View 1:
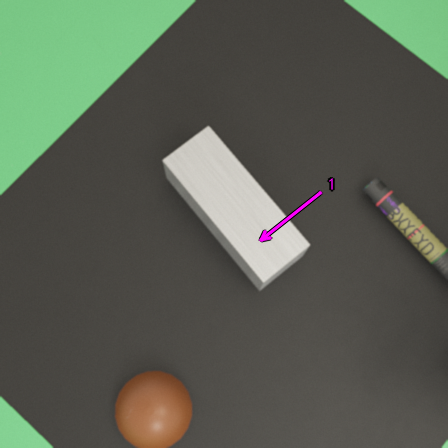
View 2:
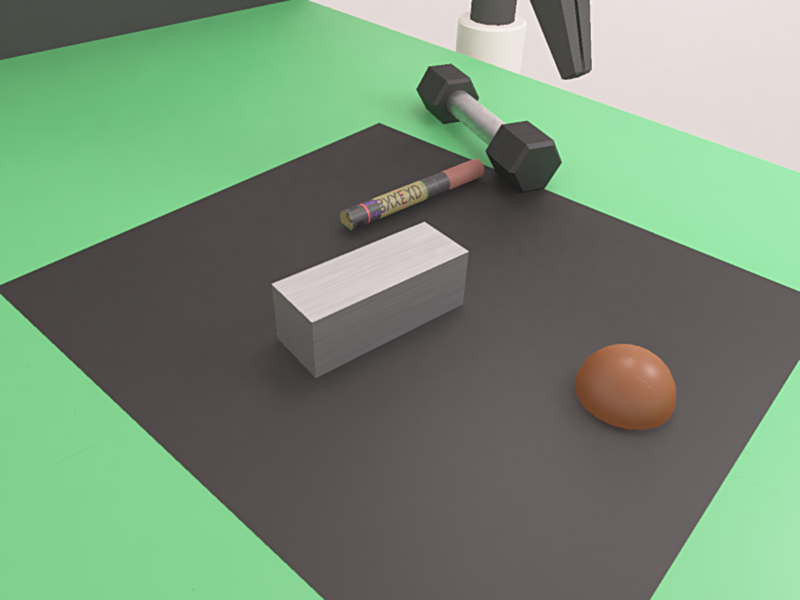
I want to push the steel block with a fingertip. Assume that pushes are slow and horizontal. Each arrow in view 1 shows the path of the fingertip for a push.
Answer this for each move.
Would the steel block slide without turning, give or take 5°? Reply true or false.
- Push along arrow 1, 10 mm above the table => false
